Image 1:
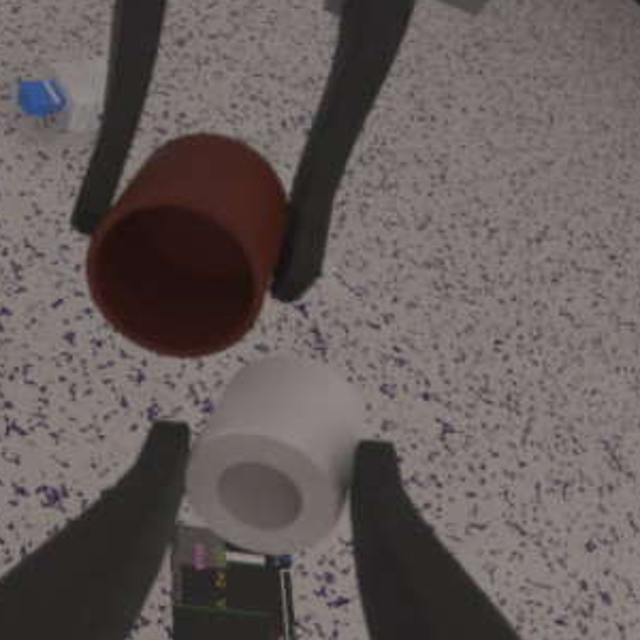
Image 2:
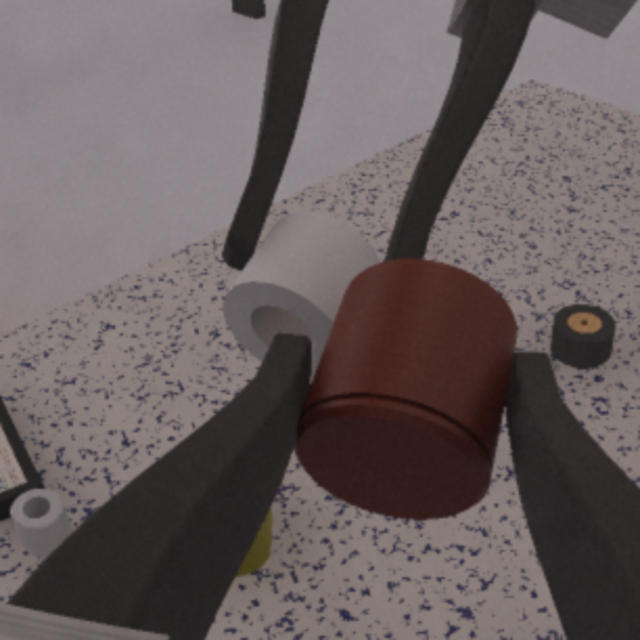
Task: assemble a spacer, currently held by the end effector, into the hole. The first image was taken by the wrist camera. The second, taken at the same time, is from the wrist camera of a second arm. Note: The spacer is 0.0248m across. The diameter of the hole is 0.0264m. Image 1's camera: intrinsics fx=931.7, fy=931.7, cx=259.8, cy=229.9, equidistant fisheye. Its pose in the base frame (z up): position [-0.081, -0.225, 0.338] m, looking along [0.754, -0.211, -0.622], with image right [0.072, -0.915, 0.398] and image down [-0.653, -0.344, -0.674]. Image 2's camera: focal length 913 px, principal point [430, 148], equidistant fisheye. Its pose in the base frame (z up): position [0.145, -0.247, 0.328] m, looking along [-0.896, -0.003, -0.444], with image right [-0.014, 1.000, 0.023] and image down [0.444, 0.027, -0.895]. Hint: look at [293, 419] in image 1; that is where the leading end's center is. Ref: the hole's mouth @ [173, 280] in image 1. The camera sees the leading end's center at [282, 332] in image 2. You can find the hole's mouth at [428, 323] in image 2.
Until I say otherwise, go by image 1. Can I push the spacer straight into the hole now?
Not yet. Tilt the spacer's rear end 7 degrees right, pivoting on its leading end. Move the spacer 25.5 mm left and 16.9 mm to the near side. Then guide it straight in.
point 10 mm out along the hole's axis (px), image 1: [158, 312]
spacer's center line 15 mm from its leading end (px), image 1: [269, 473]
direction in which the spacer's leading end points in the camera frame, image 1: [0.27, -0.39, 0.88]
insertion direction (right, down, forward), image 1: [0.15, -0.43, 0.89]
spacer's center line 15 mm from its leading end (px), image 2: [315, 277]
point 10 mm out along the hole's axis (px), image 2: [440, 280]
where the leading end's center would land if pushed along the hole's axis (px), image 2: [277, 343]
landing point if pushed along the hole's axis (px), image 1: [295, 409]

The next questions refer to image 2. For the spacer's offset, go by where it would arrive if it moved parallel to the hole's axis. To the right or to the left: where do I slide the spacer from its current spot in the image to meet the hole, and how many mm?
To the right, 23.5 mm
